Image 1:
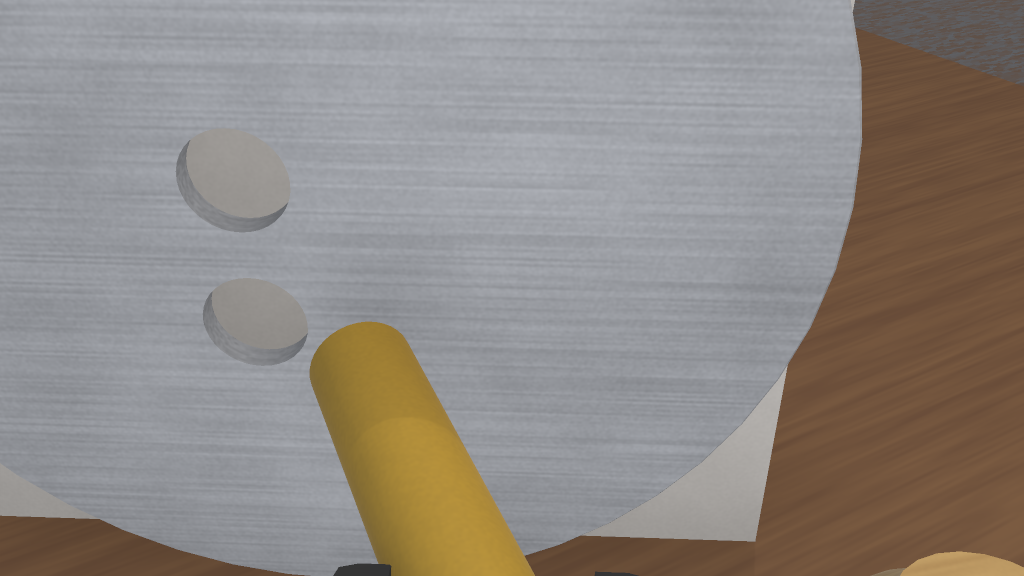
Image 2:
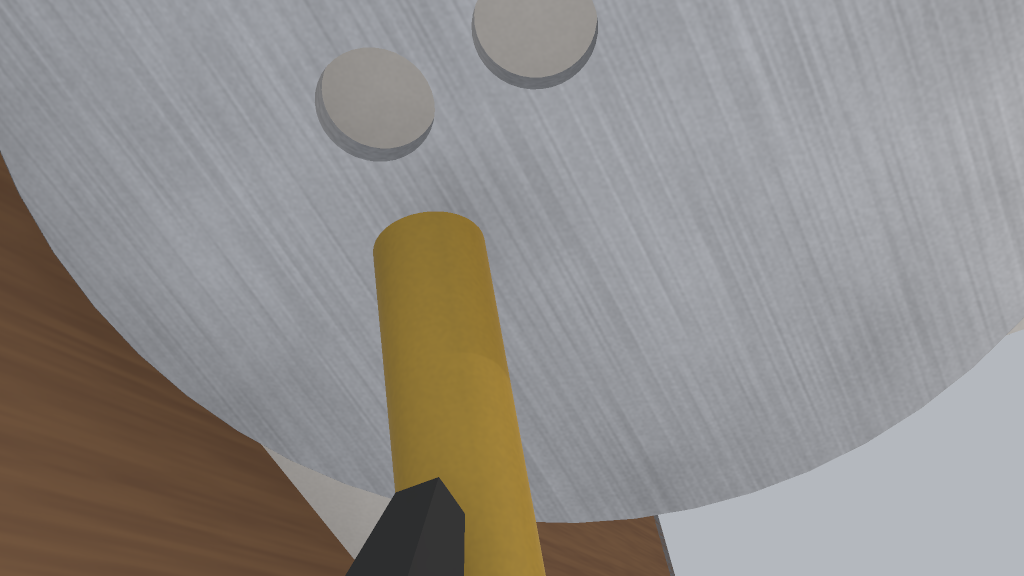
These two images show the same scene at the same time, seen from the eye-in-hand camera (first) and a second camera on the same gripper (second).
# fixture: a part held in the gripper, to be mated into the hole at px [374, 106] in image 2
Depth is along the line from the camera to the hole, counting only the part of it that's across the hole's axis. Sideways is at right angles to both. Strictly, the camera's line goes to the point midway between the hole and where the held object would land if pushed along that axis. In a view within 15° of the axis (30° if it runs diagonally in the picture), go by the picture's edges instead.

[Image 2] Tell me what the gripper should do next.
Tilt the part's rear end 17.5° left and 16.8° towards the camera, pivoting on its tip. Shift the part 13 mm left and 13 mm towards the camera. Then push it straight in.
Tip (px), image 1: (361, 366)
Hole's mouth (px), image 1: (255, 323)
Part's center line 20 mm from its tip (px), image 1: (398, 447)
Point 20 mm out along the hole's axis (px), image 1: (218, 401)
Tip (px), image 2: (429, 249)
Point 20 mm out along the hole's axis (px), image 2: (348, 167)
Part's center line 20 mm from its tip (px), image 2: (446, 370)
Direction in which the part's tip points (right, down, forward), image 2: [-0.15, -0.79, 0.60]
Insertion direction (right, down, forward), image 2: [0.04, -0.52, 0.85]
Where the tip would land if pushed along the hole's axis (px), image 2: (437, 215)
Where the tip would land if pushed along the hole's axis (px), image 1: (372, 328)
